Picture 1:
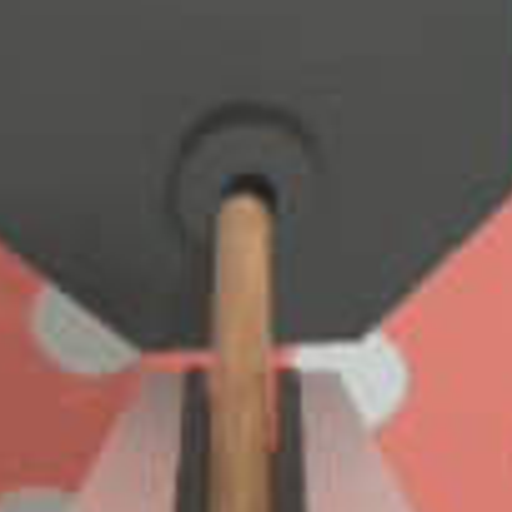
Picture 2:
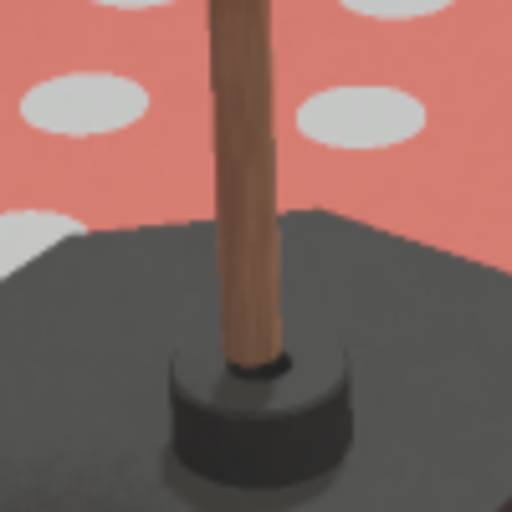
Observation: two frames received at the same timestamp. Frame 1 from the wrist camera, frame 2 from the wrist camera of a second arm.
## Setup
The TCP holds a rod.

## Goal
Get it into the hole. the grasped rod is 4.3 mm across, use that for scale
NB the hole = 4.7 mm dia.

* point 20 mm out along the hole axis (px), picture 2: (249, 121)
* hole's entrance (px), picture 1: (249, 198)
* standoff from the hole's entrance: 2.0 mm
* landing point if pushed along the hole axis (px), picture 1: (242, 209)
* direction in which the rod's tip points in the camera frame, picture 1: [0.01, -0.51, 0.86]
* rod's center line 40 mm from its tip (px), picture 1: (240, 478)
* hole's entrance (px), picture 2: (259, 363)
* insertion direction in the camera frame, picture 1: [0.02, -0.46, 0.89]
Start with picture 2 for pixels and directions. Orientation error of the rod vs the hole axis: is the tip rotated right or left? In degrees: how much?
left, 0.3 degrees
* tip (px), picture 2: (251, 348)
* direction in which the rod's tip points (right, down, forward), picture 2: [0.05, 0.81, 0.58]
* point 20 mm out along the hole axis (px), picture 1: (248, 295)
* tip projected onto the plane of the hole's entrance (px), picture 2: (252, 371)
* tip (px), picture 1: (242, 218)
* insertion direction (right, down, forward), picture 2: [0.05, 0.84, 0.54]
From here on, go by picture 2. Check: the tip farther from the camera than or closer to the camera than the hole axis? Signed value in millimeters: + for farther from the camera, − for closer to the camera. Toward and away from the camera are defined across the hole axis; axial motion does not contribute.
-1.1
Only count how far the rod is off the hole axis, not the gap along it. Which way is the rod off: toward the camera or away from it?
Toward the camera, 1.1 mm.
